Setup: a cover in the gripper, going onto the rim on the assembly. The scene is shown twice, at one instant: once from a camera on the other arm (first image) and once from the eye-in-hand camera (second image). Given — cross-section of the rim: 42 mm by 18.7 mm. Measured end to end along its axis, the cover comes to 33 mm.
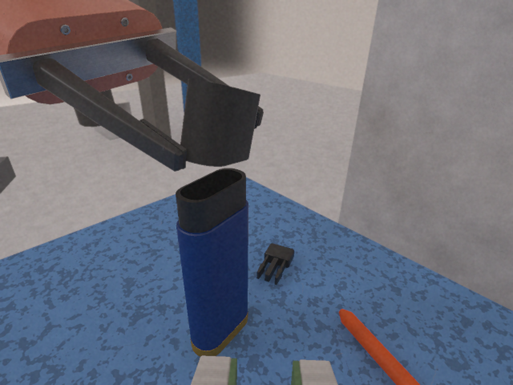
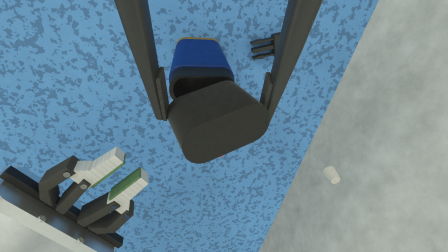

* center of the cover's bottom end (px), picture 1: (216, 157)
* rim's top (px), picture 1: (212, 183)
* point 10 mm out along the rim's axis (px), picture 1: (211, 165)
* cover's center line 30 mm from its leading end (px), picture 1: (226, 93)
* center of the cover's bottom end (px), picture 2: (205, 105)
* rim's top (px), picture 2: (203, 90)
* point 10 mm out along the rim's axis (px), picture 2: (204, 96)
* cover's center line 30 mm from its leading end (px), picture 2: (225, 131)
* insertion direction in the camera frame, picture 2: [-0.12, -0.50, 0.86]
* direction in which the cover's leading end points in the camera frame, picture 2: [-0.39, -0.48, 0.79]
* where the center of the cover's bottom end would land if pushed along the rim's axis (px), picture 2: (204, 95)
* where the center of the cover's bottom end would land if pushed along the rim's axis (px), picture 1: (218, 184)
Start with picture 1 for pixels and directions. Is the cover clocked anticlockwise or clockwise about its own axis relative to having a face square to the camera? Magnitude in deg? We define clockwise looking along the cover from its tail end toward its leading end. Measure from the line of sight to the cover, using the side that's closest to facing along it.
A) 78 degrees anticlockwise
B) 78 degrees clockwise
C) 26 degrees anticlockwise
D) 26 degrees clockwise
D
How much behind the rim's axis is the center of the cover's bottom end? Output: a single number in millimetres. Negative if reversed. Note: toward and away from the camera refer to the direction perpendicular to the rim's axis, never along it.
-1.9
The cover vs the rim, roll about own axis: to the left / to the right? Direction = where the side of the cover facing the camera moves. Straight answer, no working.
right
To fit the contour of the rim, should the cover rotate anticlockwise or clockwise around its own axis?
clockwise
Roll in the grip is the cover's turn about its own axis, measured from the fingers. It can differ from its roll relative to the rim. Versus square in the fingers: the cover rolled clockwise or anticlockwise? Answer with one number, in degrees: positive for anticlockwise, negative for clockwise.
15
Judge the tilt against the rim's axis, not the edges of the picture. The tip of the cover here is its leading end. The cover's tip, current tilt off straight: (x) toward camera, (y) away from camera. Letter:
x
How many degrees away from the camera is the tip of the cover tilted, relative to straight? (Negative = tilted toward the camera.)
-12°
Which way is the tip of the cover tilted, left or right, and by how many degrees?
Left, 11 degrees
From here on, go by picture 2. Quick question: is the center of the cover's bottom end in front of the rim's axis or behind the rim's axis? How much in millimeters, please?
behind, 3.2 mm
